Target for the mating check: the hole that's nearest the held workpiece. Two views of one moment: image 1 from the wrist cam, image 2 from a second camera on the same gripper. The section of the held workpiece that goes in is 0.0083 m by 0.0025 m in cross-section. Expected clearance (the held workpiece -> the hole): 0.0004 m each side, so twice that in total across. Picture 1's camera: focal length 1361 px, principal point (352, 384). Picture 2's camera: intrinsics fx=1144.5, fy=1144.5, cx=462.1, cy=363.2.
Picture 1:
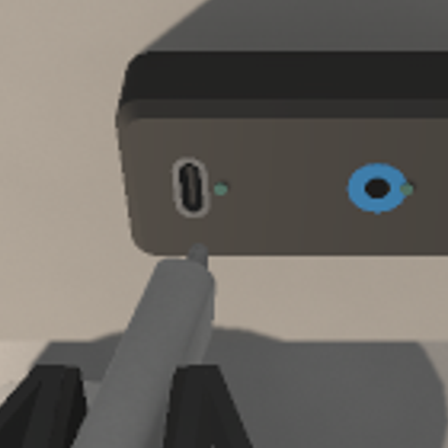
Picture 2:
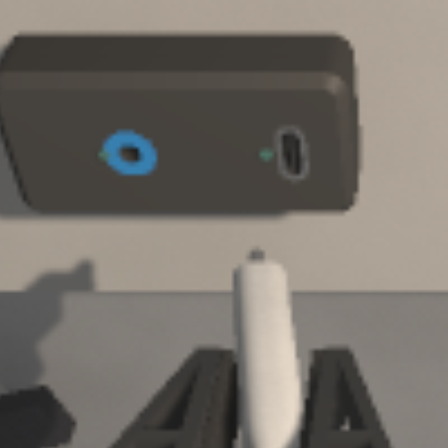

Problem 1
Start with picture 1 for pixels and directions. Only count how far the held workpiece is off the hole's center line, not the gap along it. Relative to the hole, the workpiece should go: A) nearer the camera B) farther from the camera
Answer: B
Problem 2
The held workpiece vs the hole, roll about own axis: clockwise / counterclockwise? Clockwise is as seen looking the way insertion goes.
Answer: clockwise
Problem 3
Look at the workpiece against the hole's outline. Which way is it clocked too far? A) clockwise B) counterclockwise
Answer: A
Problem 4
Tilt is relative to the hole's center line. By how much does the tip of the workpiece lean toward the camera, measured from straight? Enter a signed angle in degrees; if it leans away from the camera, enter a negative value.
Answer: 2°
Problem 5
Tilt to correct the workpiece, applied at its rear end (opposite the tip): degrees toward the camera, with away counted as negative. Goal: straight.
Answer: 2°
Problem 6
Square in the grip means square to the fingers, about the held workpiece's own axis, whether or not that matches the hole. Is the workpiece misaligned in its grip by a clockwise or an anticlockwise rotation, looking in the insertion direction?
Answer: Clockwise
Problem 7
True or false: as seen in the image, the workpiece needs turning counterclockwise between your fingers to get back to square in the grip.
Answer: True
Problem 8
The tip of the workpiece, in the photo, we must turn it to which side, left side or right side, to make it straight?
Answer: left
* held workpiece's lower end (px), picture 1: (199, 265)
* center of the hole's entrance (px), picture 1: (191, 188)
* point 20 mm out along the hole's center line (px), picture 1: (179, 273)
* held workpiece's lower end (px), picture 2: (256, 268)
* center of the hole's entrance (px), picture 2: (292, 154)
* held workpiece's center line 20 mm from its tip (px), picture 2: (264, 352)
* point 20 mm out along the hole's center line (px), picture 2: (278, 224)
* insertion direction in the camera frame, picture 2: [0.00, -0.70, 0.72]
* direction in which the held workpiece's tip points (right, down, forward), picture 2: [-0.19, -0.68, 0.71]
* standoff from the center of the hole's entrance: 24.8 mm
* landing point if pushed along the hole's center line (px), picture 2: (274, 179)
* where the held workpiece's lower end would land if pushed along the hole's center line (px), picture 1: (212, 159)
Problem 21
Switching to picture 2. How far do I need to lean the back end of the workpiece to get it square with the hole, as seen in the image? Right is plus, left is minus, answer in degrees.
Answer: -10°
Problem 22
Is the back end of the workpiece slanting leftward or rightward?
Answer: It slants rightward.
